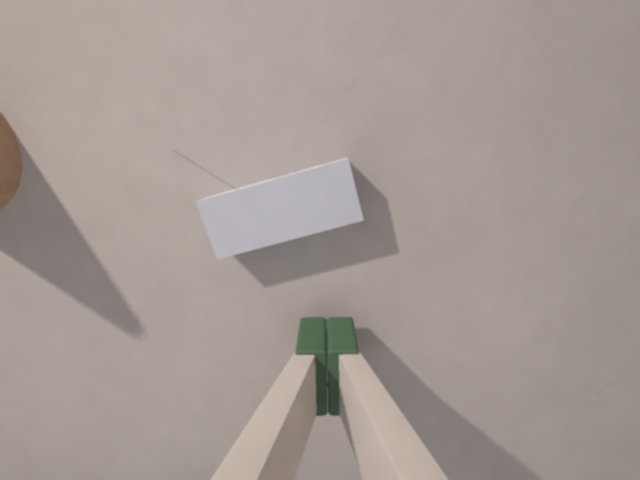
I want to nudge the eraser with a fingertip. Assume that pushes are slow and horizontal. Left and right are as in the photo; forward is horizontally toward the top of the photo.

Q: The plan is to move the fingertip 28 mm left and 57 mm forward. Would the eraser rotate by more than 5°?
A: Yes.
